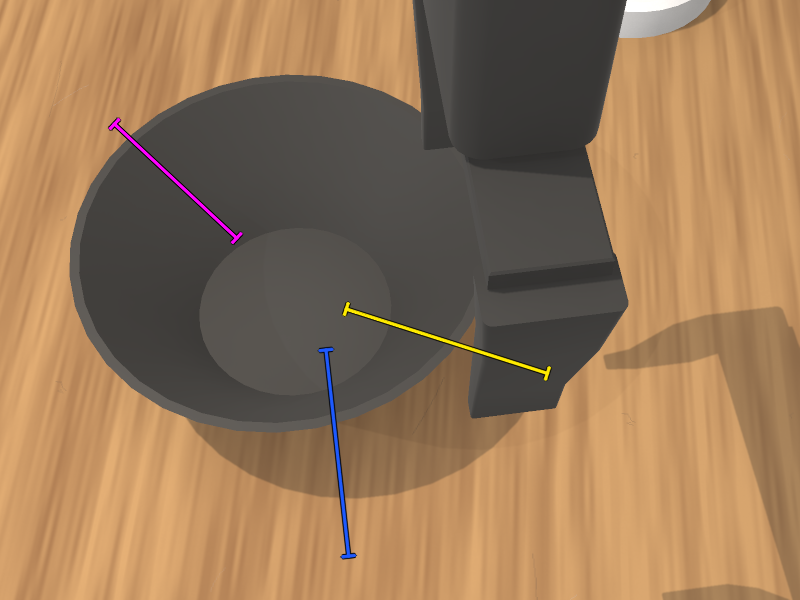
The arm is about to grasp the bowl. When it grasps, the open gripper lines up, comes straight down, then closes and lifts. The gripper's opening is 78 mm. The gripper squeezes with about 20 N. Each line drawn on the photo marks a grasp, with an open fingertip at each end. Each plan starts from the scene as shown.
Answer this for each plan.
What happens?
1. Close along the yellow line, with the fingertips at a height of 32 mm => It swings in the fingers, since they grip too far from its center of mass.
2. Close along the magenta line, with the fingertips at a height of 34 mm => It swings in the fingers, since they grip too far from its center of mass.
